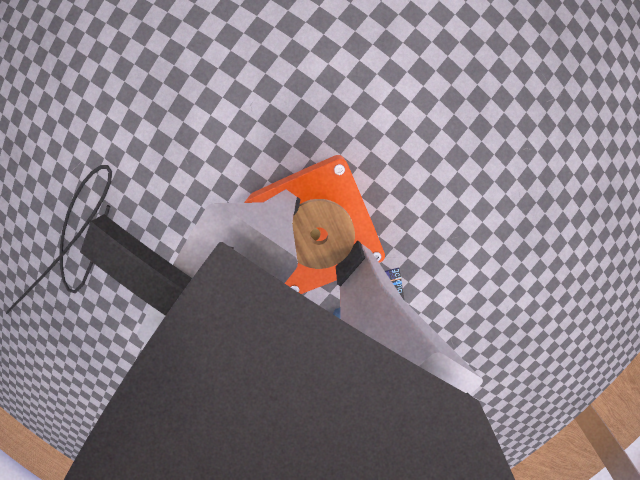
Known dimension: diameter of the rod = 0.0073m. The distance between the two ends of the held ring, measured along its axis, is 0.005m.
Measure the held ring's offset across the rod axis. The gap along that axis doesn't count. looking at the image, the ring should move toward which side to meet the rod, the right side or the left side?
the left side
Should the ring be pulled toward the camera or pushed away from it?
pushed
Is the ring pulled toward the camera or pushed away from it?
pulled
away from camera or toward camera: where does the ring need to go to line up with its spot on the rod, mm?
away from camera, 2 mm
